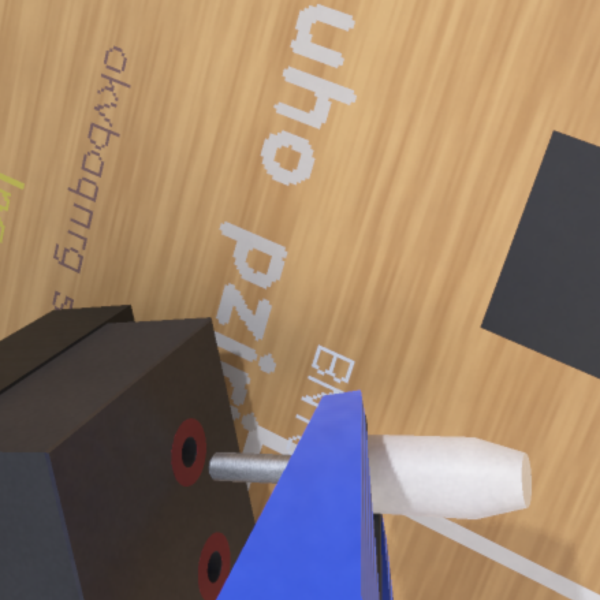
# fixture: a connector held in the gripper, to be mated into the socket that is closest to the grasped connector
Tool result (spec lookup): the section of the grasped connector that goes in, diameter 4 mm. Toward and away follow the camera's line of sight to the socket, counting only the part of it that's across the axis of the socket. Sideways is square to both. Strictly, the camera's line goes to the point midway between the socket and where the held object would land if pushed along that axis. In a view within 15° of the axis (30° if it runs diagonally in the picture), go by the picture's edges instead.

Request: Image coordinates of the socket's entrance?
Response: (189, 451)
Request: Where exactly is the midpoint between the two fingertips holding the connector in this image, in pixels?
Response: (355, 461)
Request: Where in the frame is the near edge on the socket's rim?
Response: (181, 451)
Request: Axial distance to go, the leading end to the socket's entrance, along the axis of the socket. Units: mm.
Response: 4 mm
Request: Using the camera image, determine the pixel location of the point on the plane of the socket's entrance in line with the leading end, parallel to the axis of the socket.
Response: (189, 465)
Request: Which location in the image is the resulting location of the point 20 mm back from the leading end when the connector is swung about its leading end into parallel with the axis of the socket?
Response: (334, 467)
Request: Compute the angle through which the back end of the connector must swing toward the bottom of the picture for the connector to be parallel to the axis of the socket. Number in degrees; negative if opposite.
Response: -1.6
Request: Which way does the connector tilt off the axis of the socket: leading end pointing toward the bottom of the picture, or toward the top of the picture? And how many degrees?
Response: 1.6° up
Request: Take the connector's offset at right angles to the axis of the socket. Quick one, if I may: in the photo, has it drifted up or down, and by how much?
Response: Down, 2 mm
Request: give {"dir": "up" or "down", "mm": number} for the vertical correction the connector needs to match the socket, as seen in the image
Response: {"dir": "up", "mm": 2}
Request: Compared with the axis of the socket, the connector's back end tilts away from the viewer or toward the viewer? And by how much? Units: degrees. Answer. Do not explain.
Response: 0.4° toward
